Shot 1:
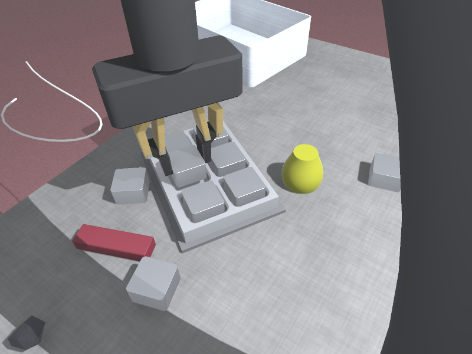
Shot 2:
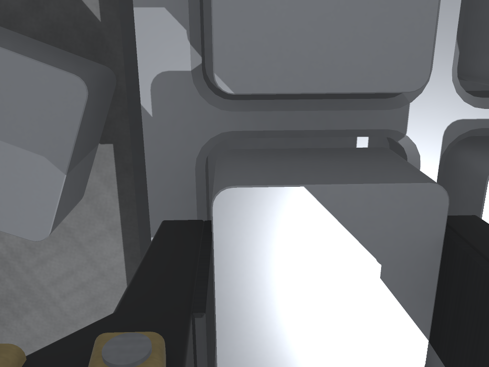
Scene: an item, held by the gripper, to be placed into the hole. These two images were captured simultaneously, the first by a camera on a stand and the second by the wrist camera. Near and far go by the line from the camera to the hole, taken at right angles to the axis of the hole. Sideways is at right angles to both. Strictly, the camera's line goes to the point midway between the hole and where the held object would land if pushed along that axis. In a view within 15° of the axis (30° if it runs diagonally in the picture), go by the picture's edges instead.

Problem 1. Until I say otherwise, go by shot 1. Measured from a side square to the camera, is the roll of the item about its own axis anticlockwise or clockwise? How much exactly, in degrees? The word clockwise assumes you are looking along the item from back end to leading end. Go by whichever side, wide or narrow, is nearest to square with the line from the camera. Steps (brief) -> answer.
Across its leading end, its midline runs from x=172, y=177 to x=201, y=167
Square to the camera, that would run from x=171, y=175 to x=202, y=170
So it's rolled about 13° anticlockwise
So: Anticlockwise, 13°

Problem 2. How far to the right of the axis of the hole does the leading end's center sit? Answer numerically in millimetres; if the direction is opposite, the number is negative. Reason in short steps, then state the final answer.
Leading end at x=187, y=172, hole at x=187, y=173
Gap along the axis ≈ 0.2 mm
Pushed straight in, it lands at x=187, y=172
Its miss has a component of 0.5 px to the left
Scale that way ≈ 0.83 px/mm
Offset = 0.5 / 0.83 = 0.6 mm
So: -0.6

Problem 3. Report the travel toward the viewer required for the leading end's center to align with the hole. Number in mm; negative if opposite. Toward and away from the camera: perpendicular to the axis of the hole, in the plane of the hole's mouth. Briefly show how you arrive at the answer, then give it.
Shot 1: leading end at x=187, y=172, hole at x=187, y=173
Shot 2: leading end at x=304, y=232, hole at x=305, y=236
Let g be the gap along the axis, d the offset away from shot 1's camera, and s the offset to the right in shot 1
s ≈ -0.6 mm
In shot 1 it looks 0.7 mm out along the axis: 0.71 g + 0.7 d = 0.7
In shot 2 it looks -0.8 mm out along the axis: 0.45 g - 0.74 d + 0.49 s = -0.8
Solving: g = 0.2 mm, d = 0.8 mm
So: 0.8

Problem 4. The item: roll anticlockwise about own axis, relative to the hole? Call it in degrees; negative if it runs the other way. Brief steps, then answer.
Across its leading end, its midline runs from x=172, y=177 to x=201, y=167
Matched to the hole, that would run from x=172, y=177 to x=201, y=167
So it's rolled about 0°
So: 0

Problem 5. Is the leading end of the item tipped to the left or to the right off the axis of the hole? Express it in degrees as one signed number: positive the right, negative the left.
0

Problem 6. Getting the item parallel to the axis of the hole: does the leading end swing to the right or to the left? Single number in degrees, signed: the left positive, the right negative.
0

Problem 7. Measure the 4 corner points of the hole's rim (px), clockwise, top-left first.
x=165, y=167, x=198, y=156, x=211, y=179, x=176, y=191

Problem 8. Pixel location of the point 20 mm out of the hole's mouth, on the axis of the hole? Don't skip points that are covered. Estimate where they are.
x=185, y=161

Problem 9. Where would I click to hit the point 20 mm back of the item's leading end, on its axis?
x=185, y=160

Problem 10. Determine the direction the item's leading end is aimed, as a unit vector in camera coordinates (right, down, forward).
[0.02, 0.69, 0.72]

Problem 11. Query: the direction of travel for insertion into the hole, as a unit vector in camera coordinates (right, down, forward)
[0.02, 0.69, 0.72]

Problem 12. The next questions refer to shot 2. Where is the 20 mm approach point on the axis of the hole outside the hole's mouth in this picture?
x=323, y=283

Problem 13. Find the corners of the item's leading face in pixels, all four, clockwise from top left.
x=215, y=149, x=399, y=146, x=382, y=305, x=219, y=309

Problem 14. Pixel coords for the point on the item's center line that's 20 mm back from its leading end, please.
x=321, y=279

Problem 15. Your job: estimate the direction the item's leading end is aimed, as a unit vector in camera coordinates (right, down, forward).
[-0.03, -0.31, 0.95]

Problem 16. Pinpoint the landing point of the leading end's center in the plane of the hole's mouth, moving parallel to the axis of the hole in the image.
x=304, y=232
